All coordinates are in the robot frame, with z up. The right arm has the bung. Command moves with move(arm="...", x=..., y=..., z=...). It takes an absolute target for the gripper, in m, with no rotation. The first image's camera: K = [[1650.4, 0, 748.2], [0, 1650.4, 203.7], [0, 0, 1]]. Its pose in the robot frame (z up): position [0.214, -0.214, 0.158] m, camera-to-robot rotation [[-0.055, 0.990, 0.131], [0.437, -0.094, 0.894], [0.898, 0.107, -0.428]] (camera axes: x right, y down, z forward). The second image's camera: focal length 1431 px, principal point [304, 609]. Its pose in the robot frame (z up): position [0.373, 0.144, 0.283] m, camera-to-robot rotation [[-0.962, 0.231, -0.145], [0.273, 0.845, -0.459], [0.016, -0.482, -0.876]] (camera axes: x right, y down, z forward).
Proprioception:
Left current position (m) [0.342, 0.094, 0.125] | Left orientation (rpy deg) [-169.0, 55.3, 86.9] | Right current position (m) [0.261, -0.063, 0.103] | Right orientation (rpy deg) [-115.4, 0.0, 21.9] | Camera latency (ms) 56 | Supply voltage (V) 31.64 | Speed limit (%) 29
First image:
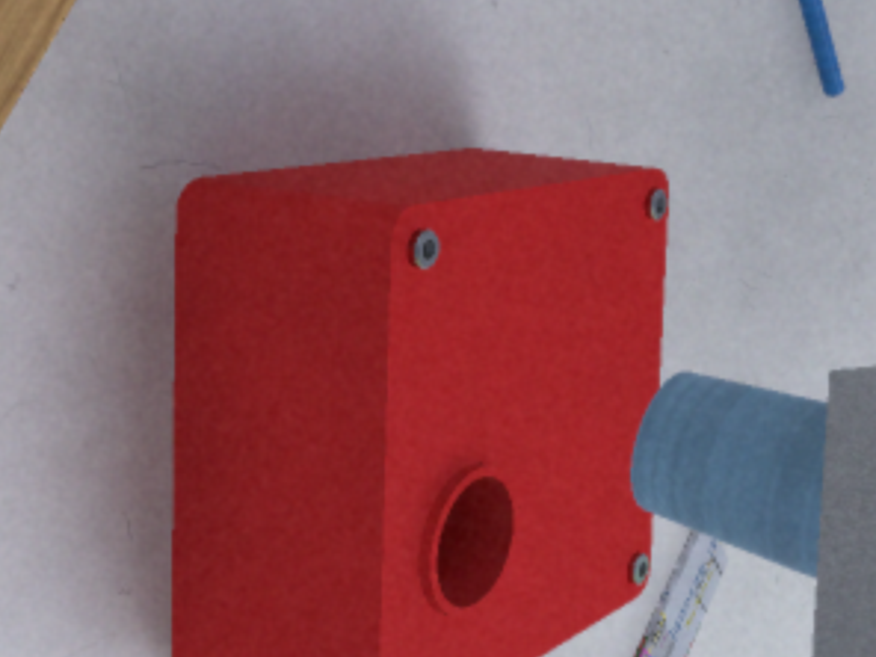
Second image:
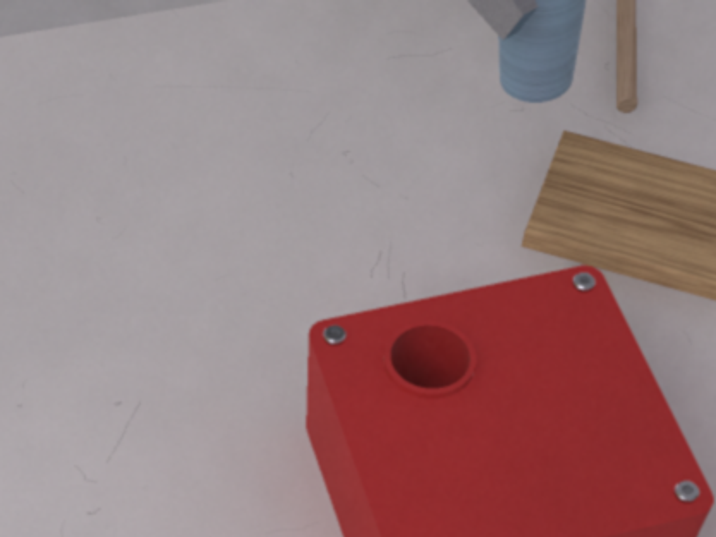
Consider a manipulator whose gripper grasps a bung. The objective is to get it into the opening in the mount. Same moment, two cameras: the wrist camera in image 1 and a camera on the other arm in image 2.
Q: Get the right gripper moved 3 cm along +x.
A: move(arm="right", x=0.291, y=-0.063, z=0.103)

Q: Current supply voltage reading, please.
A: 31.64 V

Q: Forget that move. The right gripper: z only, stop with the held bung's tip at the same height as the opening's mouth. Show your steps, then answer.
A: Now at [0.261, -0.063, 0.103]
Move by [0.000, 0.000, -0.044]
x: 0.261 + 0.000 = 0.261
y: -0.063 + 0.000 = -0.063
z: 0.103 - 0.044 = 0.059
Final answer: move(arm="right", x=0.261, y=-0.063, z=0.059)
